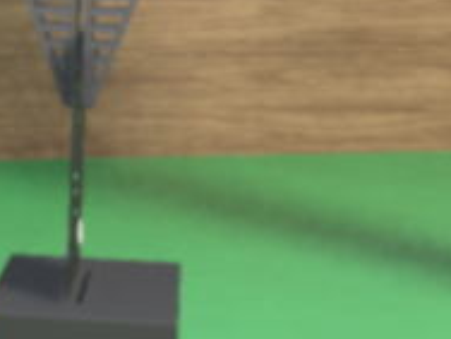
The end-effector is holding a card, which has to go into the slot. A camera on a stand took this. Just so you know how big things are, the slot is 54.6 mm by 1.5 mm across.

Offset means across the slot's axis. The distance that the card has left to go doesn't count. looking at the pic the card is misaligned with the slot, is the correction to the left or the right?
to the right
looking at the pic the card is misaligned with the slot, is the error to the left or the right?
to the left
